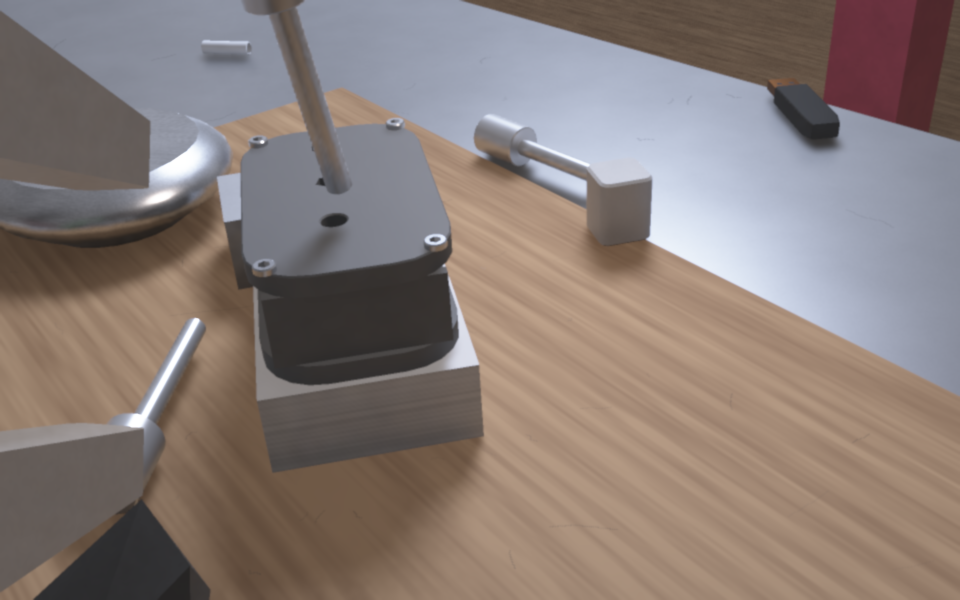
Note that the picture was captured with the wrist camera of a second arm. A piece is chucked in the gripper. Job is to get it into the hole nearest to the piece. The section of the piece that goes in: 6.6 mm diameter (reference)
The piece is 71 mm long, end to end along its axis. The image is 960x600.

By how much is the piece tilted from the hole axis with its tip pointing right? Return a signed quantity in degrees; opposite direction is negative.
8.7
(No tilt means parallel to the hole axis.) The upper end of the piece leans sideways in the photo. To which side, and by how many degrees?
Left, 8.7°
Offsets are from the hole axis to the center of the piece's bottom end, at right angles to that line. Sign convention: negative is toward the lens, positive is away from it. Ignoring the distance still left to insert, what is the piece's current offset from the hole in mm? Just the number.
1.2
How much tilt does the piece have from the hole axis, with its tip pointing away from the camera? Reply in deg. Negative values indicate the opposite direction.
5.0
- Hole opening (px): (333, 220)
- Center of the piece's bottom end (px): (340, 188)
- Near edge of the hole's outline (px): (334, 226)
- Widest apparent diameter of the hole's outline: 27 px
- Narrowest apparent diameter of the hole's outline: 12 px
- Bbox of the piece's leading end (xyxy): [329, 182, 350, 194]
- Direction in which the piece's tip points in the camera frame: [0.19, 0.76, 0.62]
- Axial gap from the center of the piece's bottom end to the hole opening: 8.0 mm
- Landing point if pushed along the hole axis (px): (344, 216)
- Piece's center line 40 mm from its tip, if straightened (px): (318, 32)
